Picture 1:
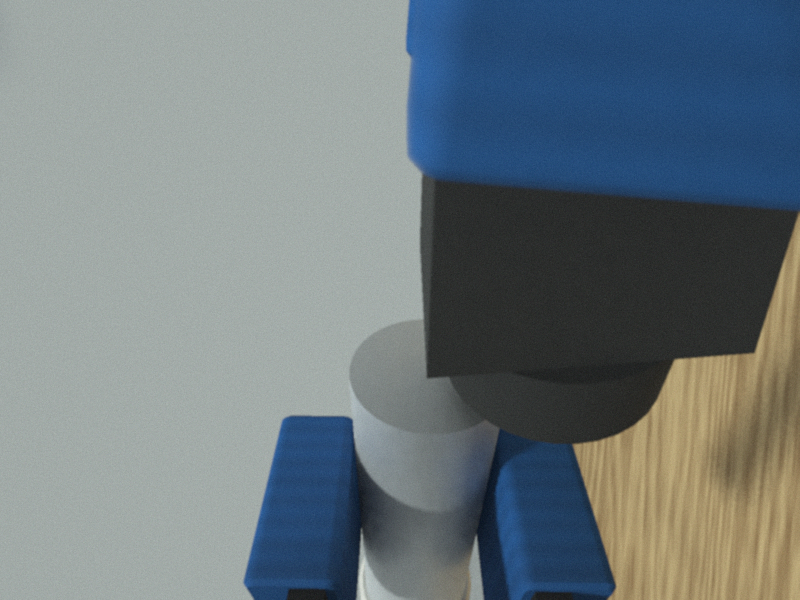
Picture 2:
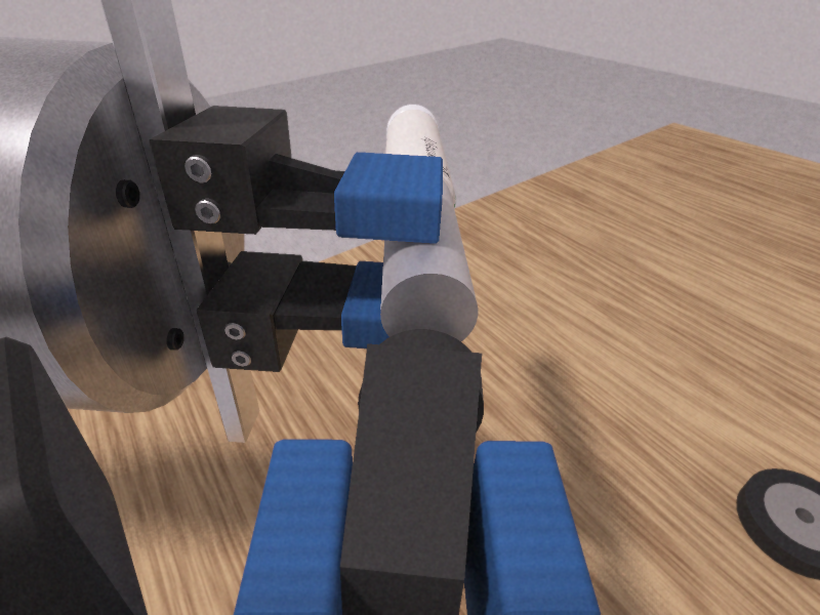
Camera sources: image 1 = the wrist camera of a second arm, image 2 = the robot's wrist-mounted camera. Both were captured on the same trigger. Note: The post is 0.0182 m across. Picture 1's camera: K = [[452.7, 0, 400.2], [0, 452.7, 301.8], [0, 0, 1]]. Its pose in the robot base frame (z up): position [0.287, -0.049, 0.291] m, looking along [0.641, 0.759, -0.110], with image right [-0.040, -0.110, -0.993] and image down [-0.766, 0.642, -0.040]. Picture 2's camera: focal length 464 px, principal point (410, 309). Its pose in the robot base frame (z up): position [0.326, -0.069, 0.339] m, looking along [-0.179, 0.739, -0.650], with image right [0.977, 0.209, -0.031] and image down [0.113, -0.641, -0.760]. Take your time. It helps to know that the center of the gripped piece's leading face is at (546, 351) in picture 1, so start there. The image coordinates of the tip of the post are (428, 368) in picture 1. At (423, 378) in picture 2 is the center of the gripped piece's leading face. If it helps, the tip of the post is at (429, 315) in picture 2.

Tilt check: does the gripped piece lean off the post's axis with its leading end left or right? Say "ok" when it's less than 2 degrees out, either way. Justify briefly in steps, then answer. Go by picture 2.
Leading end at (423, 378)
30 mm back along its center line: (410, 505)
If it were straight, that would be at (432, 524)
The difference has a component of 19.7 px left
At about 7.06 px/mm, that's 19.7 / 7.06 = 2.8 mm
Its rear end leans asin(2.8 / 30) = 5° that way, so its leading end points right
Answer: Right
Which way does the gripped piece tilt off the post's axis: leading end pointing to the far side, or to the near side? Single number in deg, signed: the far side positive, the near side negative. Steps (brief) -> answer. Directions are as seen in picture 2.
If it were straight, the gripped piece would be seen about 44° from end-on
It's seen about 36° from end-on
Its rear end leans 44 - 36 = 8° to the near side, so its leading end points to the far side
Answer: 8
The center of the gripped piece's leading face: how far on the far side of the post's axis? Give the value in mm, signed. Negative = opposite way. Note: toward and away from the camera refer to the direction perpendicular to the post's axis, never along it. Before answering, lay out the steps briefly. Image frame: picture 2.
Picture 2: leading end at (423, 378), post at (429, 315)
Picture 1: leading end at (546, 351), post at (428, 368)
Let g be the gap along the axis, d the offset away from picture 2's camera, and s the offset to the right in picture 2
s ≈ -2.0 mm
In picture 2 it looks 12.2 mm out along the axis: 0.59 g + 0.81 d + 0.02 s = 12.2
In picture 1 it looks 12.8 mm across the axis (right is positive): 0.98 d - 0.2 s = 12.8
Solving: g = 3.4 mm, d = 12.7 mm
Answer: 12.7
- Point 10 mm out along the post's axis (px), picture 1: (433, 298)
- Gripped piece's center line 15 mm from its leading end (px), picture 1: (562, 239)
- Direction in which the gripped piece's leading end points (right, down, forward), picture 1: [0.13, 0.73, 0.67]
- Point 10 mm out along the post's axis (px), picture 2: (432, 350)
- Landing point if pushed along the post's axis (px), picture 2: (422, 366)
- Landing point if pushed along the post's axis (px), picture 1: (540, 373)
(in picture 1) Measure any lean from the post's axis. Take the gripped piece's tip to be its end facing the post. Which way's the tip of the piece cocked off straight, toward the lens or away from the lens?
Away
